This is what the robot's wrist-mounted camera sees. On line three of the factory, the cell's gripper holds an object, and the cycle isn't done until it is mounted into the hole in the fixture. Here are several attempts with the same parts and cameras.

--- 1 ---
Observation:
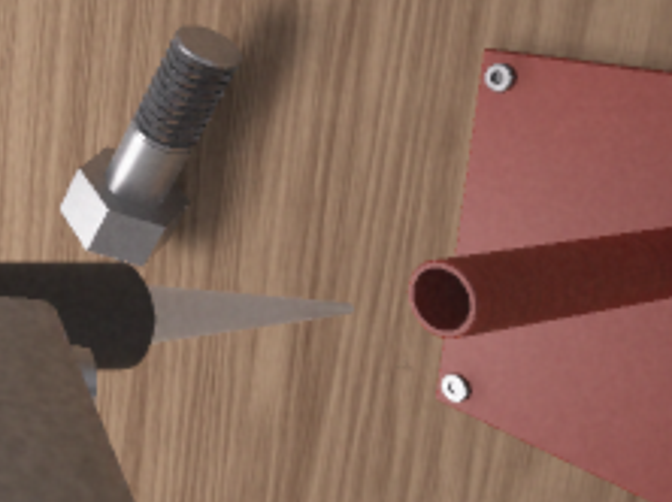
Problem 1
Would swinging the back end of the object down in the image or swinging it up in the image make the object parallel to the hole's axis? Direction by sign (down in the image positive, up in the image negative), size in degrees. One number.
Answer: 5

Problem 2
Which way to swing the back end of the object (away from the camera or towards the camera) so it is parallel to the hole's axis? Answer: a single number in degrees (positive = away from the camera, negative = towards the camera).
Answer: 2

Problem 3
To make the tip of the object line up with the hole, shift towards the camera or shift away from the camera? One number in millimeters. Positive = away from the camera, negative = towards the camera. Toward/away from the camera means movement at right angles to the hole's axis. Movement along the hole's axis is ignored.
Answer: -1.1

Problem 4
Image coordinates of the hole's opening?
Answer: (440, 299)

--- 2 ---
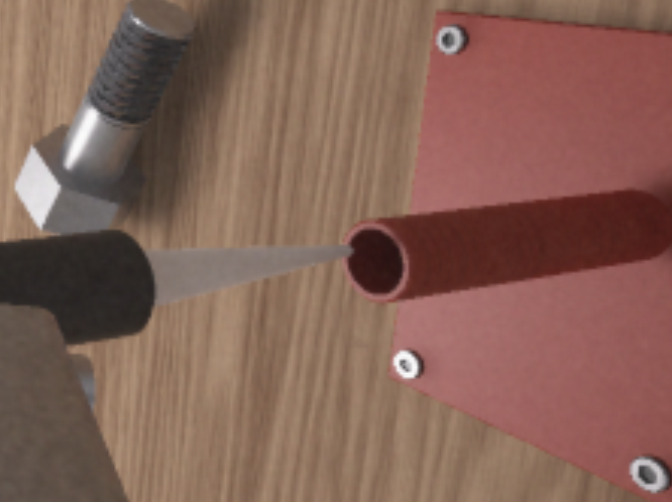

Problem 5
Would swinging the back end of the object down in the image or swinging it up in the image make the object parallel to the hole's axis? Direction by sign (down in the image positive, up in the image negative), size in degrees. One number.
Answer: 0

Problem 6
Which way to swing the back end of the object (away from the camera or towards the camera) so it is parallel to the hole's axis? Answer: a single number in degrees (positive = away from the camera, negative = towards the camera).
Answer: 0

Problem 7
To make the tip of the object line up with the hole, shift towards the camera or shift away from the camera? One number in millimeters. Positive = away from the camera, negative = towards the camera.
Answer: -3.4

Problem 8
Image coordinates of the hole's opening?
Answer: (374, 261)

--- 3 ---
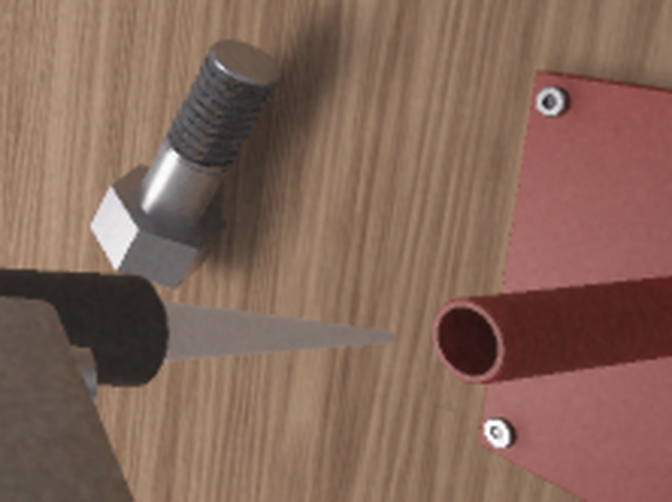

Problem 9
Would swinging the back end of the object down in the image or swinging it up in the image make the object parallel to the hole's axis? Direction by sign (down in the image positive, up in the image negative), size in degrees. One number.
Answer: 6

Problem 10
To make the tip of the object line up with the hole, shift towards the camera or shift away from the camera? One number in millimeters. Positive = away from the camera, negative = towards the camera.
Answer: -1.9

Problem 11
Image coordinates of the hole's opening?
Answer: (466, 341)

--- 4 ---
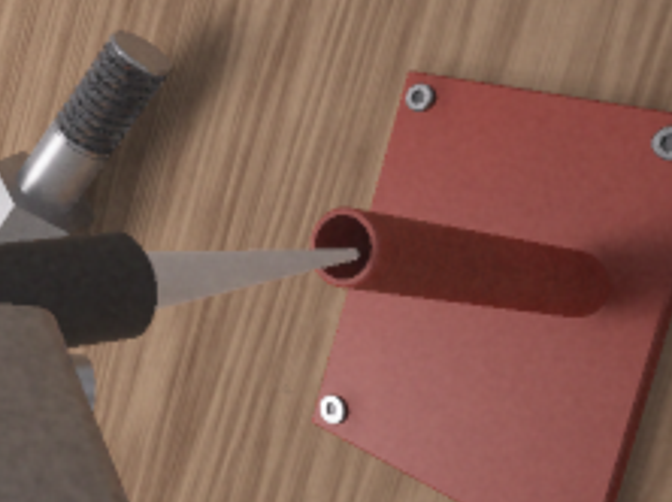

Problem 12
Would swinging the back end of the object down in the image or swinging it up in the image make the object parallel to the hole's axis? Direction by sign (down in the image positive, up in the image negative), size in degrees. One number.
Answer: -12

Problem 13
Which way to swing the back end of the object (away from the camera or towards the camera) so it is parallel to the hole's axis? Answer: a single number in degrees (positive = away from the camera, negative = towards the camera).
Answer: -4

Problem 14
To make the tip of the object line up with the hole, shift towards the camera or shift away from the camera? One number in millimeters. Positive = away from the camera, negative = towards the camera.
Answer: 2.4

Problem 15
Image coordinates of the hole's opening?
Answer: (342, 246)

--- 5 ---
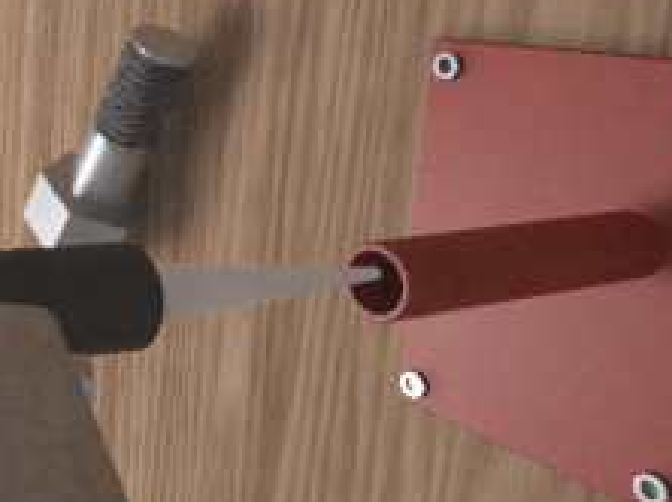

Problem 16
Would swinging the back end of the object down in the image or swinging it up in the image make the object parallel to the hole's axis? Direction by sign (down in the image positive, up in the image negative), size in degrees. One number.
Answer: 2

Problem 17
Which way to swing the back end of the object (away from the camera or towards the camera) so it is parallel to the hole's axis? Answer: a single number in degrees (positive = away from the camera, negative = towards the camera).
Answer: -2

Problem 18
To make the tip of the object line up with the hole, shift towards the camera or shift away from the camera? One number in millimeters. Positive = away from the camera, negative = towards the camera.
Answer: 5.7

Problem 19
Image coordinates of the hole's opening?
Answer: (374, 282)

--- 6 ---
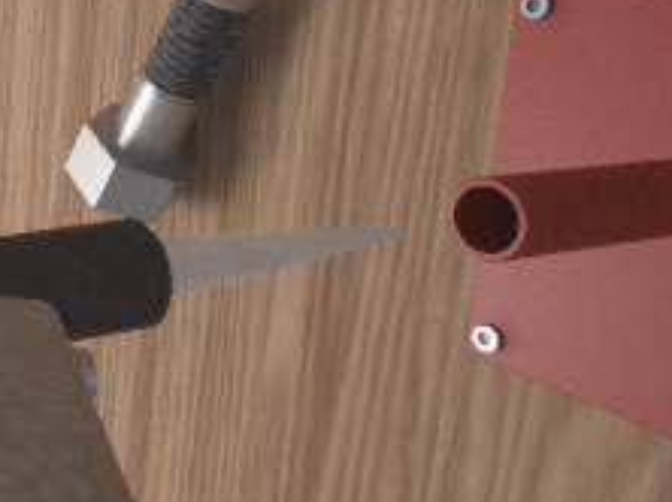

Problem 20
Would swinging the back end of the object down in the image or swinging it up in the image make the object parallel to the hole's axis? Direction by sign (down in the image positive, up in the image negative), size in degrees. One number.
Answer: -2

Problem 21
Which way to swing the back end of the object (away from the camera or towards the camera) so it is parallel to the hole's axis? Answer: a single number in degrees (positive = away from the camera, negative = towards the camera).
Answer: -6

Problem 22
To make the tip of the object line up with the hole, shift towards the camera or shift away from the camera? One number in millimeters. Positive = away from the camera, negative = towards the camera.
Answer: -3.7

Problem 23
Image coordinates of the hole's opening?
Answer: (485, 219)
